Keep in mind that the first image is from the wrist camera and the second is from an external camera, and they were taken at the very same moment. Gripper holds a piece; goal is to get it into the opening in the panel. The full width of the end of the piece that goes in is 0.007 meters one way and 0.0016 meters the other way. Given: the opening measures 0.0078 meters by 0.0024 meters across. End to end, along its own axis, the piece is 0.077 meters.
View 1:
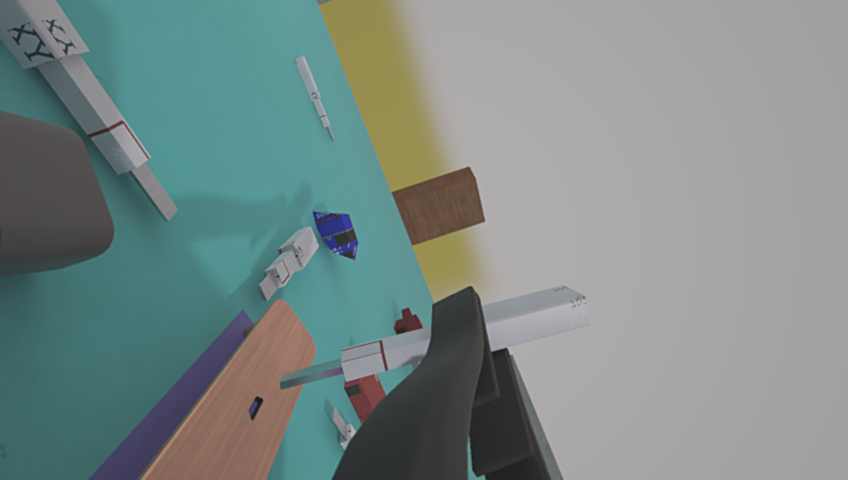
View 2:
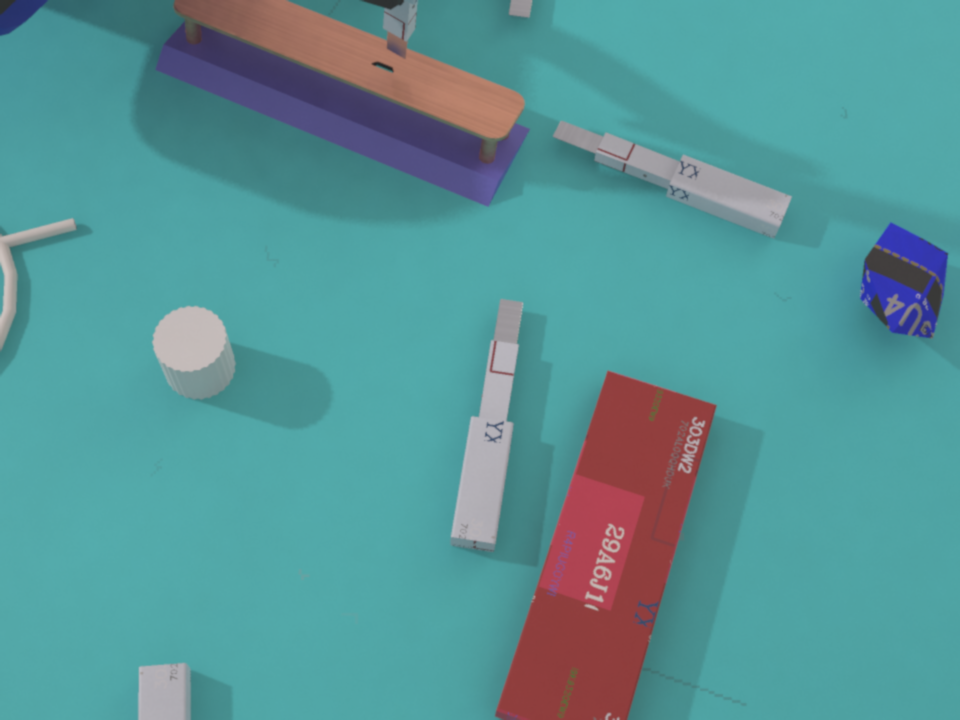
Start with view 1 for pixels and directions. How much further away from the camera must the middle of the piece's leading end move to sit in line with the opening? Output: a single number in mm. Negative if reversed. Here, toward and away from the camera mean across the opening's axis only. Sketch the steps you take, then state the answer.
View 1: tip at (282, 380), opening at (255, 406)
View 2: tip at (397, 52), opening at (383, 66)
Let g be the gap along the axis, d the offset away from view 1's camera, and s the offset downward in view 1
s ≈ -2.4 mm
In view 1 it looks 7.4 mm out along the axis: 0.84 g + 0.55 d + 0.01 s = 7.4
In view 2 it looks 4.7 mm out along the axis: 0.73 g - 0.49 d - 0.47 s = 4.7
Solving: g = 6.9 mm, d = 3.0 mm
So: -3.0
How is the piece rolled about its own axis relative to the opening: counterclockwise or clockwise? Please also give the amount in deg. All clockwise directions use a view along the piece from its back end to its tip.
Clockwise, 4°
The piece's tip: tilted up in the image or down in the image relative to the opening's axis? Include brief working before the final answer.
Tip at (282, 380)
50 mm back along its center line: (479, 329)
If it were straight, that would be at (464, 282)
The difference has a component of 50.8 px down in the image
At about 4.17 px/mm, that's 50.8 / 4.17 = 12.2 mm
Its back end leans asin(12.2 / 50) = 14° that way, so its tip points up in the image
So: Up
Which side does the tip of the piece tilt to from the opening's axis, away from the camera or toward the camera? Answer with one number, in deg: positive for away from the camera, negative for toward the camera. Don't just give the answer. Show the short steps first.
If it were straight, the piece would be seen about 61° from end-on
It's seen about 76° from end-on
Its back end leans 76 - 61 = 15° away from the camera, so its tip points toward the camera
So: -15
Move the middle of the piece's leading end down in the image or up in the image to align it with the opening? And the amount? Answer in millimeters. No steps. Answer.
Down, 2.4 mm
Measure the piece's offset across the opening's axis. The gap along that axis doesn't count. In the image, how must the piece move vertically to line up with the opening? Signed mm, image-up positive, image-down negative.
-2.4 mm
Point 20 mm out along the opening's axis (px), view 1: (328, 367)
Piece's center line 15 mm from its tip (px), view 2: (399, 28)
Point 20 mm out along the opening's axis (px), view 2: (387, 17)
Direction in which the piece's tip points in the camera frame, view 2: [-0.10, 0.26, 0.96]
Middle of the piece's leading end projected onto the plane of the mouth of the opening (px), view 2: (395, 68)
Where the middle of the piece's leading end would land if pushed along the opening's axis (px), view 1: (258, 393)
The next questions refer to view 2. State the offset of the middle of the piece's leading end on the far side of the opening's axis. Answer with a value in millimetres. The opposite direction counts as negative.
-0.5
